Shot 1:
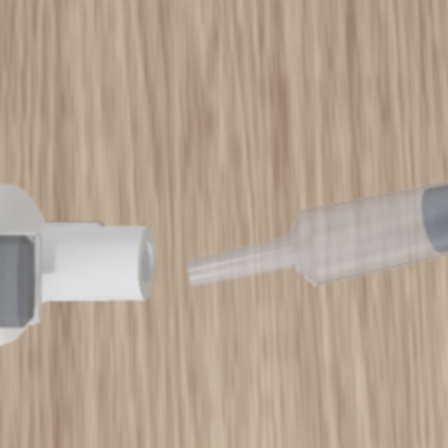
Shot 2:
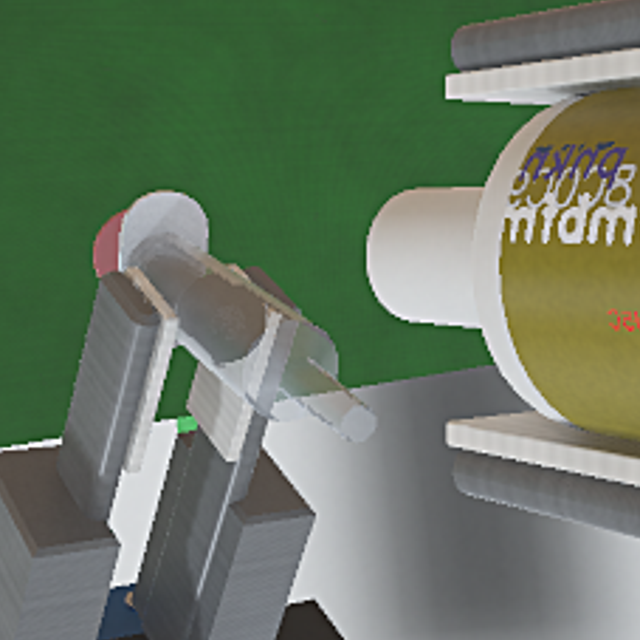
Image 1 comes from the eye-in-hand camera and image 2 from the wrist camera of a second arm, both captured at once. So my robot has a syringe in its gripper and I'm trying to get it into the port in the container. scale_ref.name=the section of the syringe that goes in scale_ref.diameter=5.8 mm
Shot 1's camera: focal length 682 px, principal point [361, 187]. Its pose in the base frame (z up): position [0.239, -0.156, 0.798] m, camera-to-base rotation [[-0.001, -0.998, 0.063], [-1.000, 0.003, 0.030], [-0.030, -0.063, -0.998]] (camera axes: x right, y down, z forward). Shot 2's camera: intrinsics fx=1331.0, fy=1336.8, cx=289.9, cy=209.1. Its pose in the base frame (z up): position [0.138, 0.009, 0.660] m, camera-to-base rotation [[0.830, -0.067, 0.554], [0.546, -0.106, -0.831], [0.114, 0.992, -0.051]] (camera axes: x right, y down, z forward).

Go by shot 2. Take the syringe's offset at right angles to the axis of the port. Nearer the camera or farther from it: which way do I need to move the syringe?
Nearer the camera.
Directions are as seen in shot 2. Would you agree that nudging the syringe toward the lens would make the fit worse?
No
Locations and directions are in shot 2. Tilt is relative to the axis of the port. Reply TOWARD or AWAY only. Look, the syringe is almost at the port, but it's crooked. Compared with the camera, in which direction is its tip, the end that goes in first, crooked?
TOWARD
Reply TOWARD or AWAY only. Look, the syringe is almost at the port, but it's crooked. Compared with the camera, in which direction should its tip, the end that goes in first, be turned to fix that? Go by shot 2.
AWAY
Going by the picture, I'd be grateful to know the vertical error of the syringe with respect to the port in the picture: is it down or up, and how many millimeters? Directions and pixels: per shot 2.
Down, 20 mm
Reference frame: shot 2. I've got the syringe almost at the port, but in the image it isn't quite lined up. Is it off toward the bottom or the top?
bottom
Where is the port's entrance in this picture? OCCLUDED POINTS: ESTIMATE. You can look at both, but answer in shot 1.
[147, 262]
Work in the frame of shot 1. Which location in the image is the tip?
[188, 273]
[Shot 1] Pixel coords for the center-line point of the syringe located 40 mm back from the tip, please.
[401, 227]
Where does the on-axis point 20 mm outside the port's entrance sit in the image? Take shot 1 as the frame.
[246, 262]
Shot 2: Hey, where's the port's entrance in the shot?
[418, 255]
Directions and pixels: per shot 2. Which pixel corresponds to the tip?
[358, 424]
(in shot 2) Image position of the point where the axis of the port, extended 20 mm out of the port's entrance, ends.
[317, 251]
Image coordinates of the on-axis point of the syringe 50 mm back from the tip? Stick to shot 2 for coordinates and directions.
[220, 317]
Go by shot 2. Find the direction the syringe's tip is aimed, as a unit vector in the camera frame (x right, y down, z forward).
[0.38, 0.18, -0.91]
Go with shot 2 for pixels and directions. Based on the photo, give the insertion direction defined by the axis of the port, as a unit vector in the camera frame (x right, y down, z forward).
[0.55, -0.01, -0.83]
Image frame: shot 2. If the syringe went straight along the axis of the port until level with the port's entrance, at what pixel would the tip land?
[422, 437]
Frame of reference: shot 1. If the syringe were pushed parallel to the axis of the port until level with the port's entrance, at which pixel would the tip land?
[118, 273]
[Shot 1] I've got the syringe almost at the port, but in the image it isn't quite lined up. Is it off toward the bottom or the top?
bottom
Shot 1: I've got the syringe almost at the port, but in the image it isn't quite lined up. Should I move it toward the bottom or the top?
top
